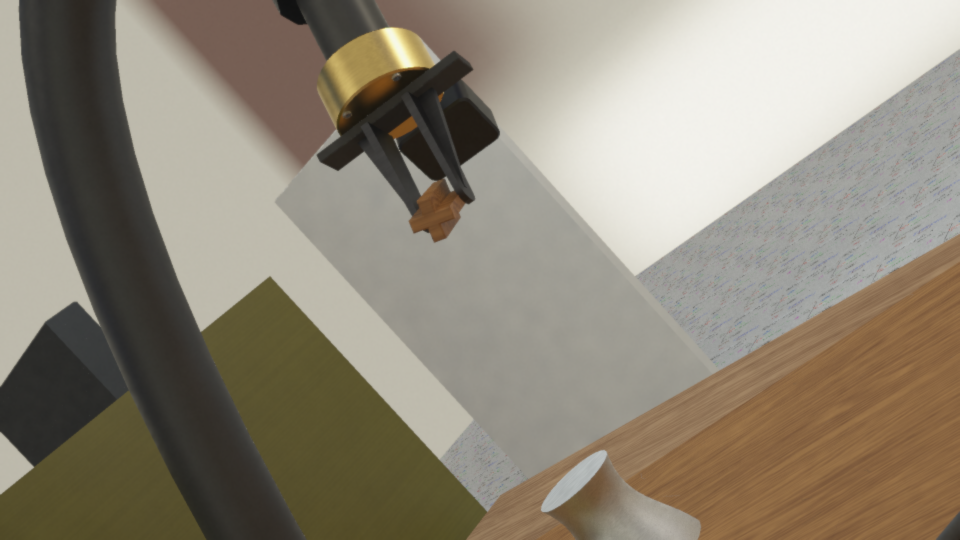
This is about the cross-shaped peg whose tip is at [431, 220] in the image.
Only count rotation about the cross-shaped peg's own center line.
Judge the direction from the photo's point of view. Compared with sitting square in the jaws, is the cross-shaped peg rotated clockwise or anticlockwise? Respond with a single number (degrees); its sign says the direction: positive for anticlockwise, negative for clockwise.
-14.7
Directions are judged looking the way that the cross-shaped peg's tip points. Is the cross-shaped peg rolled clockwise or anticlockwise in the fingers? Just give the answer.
Anticlockwise
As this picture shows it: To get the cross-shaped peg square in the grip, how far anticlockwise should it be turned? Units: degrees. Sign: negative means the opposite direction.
+14.7
